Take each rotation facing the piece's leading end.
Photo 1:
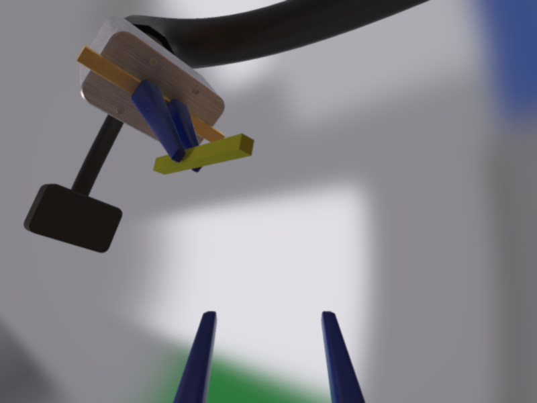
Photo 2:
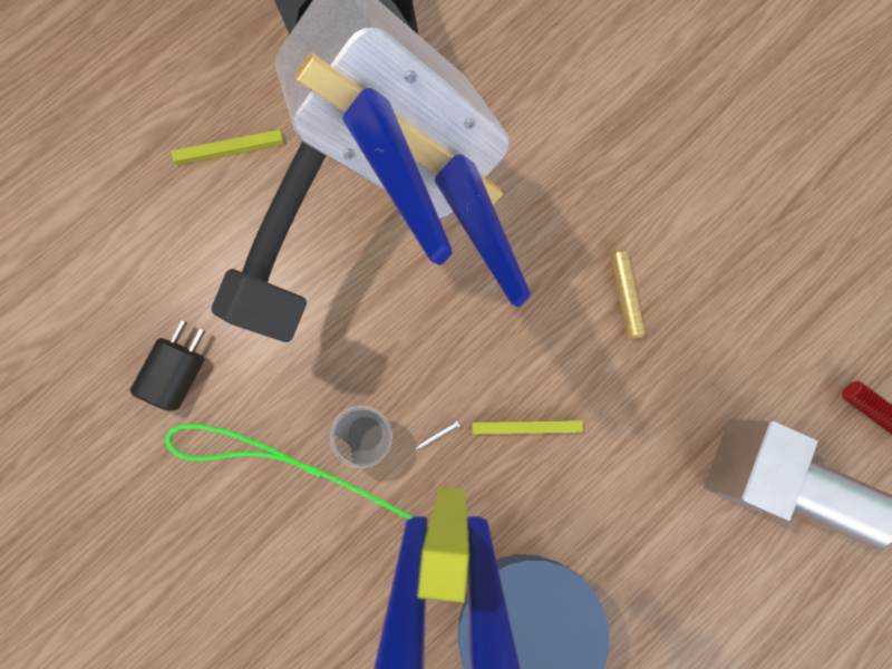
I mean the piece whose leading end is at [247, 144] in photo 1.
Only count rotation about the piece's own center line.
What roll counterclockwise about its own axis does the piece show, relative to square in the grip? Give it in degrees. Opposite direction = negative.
6
